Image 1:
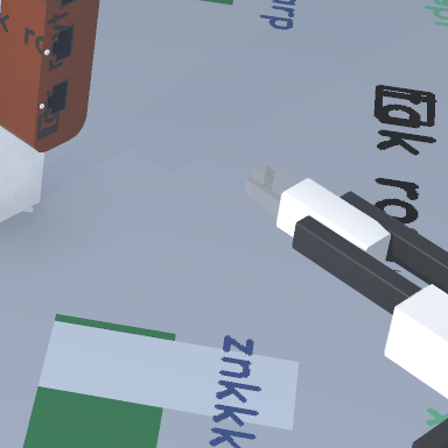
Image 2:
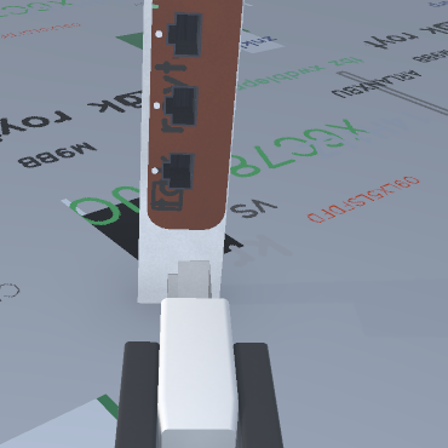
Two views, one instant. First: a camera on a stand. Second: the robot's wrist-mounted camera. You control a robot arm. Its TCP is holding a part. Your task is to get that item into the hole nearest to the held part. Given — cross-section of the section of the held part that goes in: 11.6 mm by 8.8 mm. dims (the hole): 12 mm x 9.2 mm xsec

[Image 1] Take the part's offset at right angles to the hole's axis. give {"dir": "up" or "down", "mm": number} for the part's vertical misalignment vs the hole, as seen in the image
{"dir": "down", "mm": 4}
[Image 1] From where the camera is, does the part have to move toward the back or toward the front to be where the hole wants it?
front
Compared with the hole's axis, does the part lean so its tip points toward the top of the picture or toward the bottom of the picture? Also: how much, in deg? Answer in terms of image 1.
Up, 0.6°
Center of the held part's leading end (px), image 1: [256, 178]
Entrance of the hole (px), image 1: [64, 43]
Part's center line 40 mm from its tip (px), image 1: [352, 241]
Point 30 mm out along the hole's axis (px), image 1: [126, 82]
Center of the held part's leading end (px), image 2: [193, 283]
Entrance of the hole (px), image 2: [184, 106]
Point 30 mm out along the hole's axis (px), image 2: [186, 146]
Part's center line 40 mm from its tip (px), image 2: [196, 417]
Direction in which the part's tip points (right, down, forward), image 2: [0.00, -0.49, 0.87]
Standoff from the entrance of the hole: 89 mm
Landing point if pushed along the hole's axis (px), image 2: [184, 122]
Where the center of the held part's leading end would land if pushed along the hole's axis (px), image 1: [63, 56]
